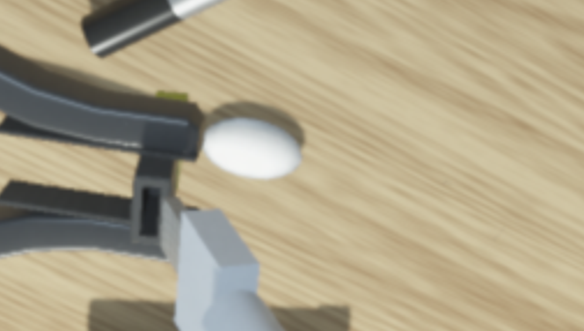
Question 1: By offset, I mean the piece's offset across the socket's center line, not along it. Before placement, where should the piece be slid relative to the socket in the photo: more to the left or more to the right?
It should be slid more to the left.

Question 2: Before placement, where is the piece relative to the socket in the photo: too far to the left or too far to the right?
It's too far to the right.

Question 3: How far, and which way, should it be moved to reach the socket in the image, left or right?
3.4 mm left

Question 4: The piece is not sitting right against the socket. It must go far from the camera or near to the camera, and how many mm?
Far from the camera, by 1.7 mm.

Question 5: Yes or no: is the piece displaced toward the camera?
Yes

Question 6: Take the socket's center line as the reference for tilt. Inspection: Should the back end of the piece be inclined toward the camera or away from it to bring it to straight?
The back end should be inclined 5° away from the camera.

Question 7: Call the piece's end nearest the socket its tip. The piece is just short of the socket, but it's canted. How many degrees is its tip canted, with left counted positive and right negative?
+21°
